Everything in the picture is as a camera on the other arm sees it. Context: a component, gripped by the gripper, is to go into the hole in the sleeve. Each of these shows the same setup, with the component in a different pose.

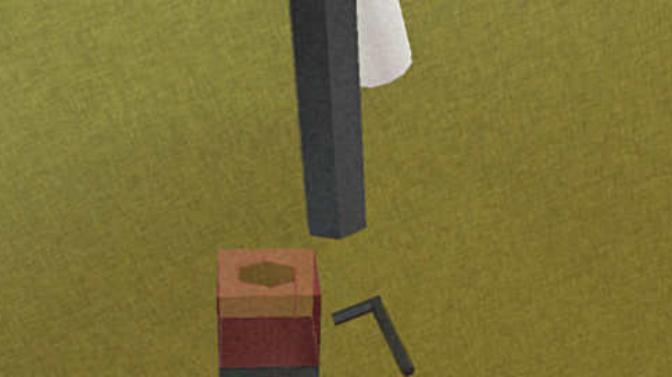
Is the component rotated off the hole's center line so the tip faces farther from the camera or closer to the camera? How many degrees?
farther, 5 degrees
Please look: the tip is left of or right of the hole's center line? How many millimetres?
right, 8.7 mm
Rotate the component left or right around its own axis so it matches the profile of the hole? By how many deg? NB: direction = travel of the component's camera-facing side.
left, 2 degrees
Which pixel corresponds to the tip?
(336, 226)

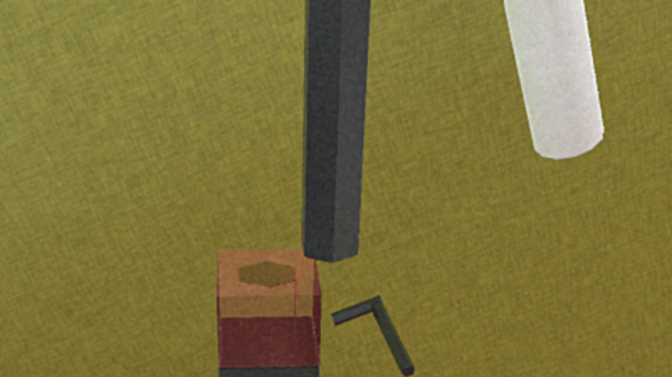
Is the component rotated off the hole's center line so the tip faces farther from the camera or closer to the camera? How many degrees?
0 degrees
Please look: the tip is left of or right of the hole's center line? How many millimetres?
right, 8.1 mm
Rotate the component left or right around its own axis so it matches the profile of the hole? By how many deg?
left, 3 degrees
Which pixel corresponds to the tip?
(329, 252)

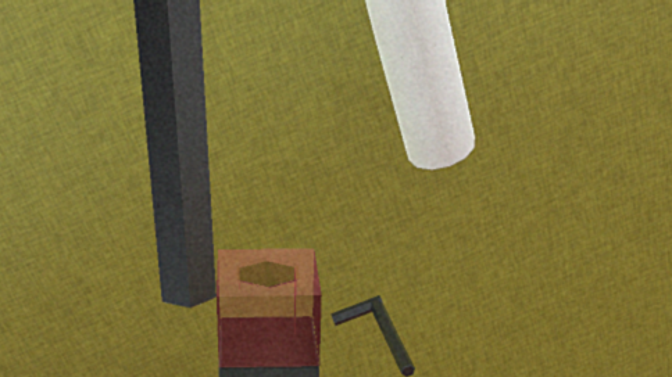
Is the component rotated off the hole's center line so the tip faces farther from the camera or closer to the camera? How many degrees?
farther, 6 degrees
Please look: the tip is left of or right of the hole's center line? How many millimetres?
left, 10.5 mm
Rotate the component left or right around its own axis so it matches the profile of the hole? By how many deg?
left, 6 degrees
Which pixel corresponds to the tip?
(188, 294)

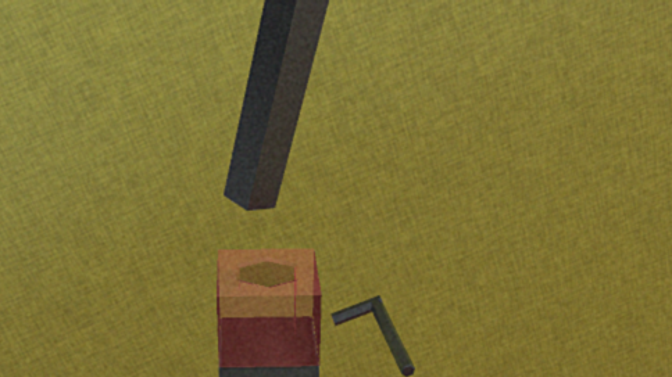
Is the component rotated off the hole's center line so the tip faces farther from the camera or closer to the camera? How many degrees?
farther, 16 degrees
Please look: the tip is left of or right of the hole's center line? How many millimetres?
left, 2.2 mm
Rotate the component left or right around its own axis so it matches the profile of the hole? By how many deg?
right, 7 degrees
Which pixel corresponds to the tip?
(250, 195)
